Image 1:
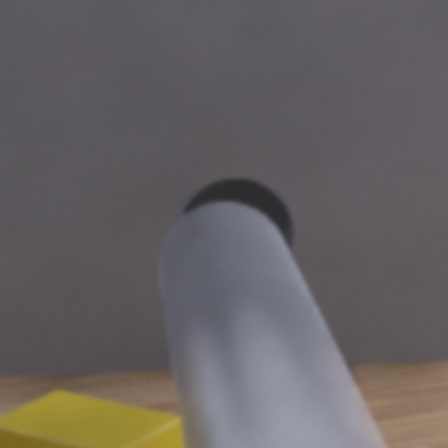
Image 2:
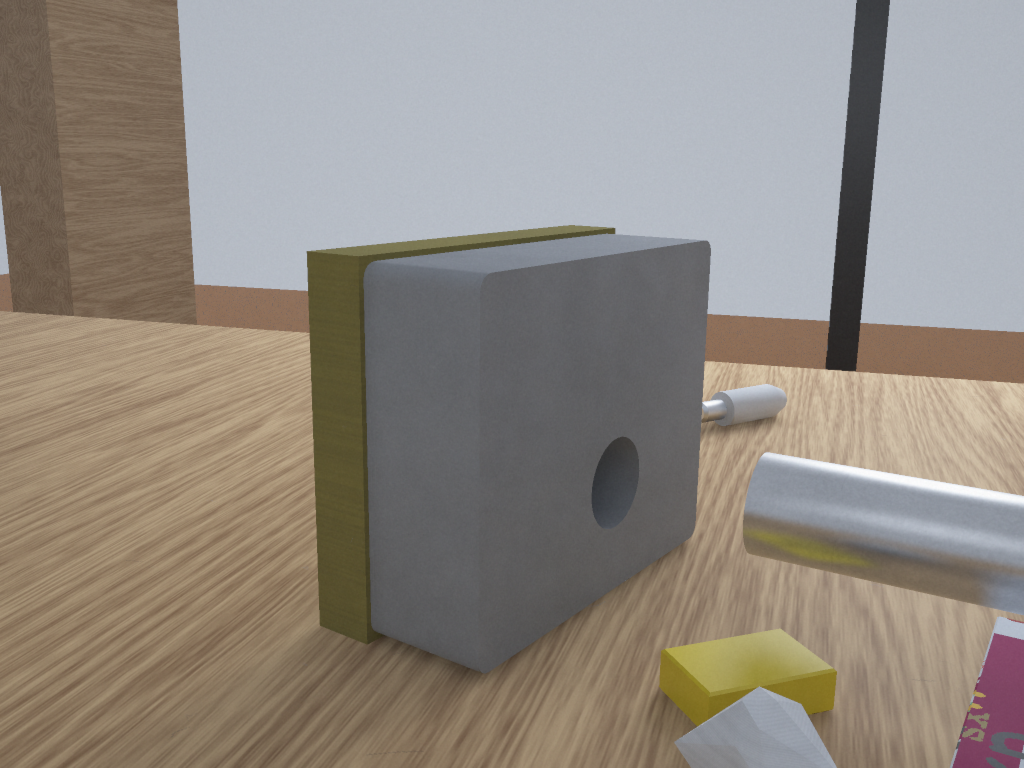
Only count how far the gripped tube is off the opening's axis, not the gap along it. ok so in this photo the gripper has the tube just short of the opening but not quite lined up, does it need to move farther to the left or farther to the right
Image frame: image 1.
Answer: farther to the right

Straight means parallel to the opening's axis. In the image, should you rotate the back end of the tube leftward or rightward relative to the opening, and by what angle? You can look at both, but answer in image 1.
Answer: Leftward, 5°

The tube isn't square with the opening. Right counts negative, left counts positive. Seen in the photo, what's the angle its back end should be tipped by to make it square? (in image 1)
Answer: 5°

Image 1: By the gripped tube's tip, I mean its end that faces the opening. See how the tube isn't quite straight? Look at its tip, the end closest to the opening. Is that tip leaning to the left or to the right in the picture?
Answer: Left

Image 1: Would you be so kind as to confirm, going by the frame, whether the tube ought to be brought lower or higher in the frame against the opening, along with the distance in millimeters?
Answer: Lower, 4.0 mm

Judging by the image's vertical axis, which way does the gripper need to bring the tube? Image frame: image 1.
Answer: Down

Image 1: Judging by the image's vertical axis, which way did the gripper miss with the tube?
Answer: Up
